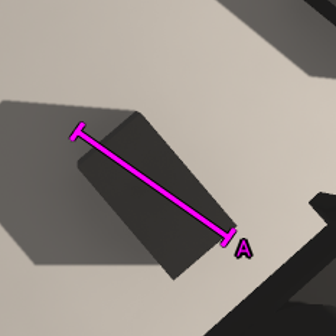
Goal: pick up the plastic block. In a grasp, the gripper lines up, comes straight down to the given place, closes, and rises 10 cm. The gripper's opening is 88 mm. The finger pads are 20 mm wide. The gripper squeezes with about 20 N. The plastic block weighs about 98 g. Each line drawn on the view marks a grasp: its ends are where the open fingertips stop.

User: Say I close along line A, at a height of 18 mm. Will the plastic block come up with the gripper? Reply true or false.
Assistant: true
